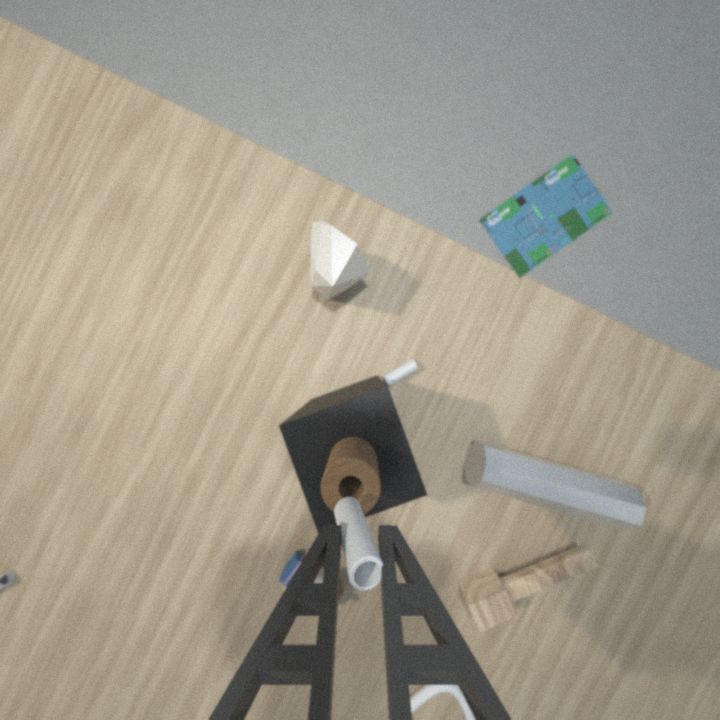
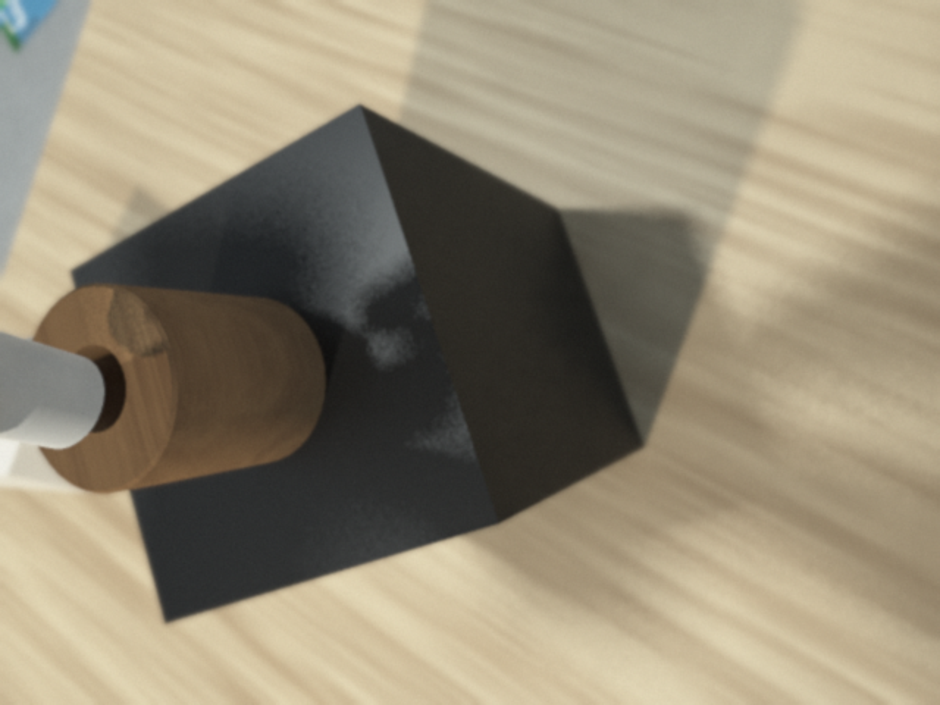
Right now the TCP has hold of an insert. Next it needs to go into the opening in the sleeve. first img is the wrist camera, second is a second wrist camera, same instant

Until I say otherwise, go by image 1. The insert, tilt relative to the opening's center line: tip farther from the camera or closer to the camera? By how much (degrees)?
Closer, 3°
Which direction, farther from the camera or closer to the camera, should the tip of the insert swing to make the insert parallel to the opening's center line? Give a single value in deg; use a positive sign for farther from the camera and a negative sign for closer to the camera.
+3
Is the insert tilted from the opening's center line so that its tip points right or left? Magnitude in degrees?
Left, 14°
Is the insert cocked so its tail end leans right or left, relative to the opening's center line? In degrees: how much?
Right, 14°
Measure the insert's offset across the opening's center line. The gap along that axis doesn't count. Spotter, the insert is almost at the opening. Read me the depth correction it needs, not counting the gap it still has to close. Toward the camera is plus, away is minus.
+4 mm
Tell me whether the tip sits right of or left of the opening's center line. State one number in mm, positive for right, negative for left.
0
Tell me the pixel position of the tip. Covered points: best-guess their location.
(347, 509)
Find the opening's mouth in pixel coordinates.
(350, 488)
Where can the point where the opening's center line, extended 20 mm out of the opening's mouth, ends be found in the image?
(347, 522)
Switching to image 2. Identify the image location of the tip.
(65, 401)
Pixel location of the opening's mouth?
(93, 388)
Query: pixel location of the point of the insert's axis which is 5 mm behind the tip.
(20, 390)
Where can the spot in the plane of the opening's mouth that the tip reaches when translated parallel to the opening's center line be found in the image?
(122, 397)
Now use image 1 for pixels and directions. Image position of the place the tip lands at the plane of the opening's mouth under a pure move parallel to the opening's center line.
(348, 499)
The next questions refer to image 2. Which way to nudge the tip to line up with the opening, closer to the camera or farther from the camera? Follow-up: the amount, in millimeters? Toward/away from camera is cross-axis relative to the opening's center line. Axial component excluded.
Farther, 4 mm
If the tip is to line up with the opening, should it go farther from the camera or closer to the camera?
Farther
